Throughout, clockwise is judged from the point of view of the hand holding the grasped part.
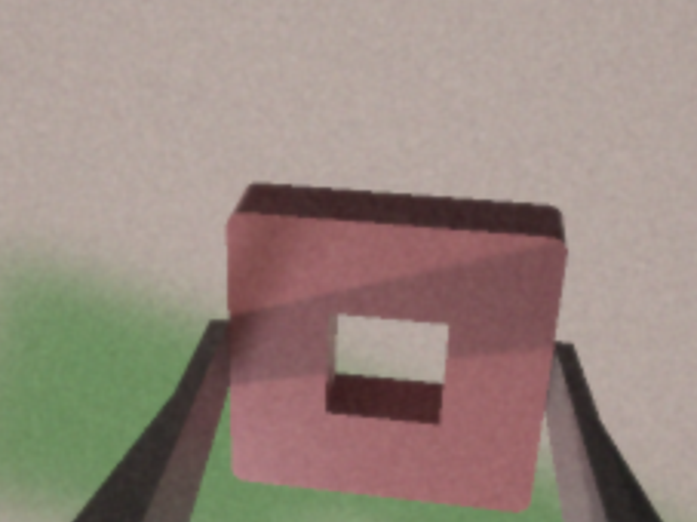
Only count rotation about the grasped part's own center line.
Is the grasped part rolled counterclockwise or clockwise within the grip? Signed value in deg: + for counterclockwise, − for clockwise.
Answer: 0
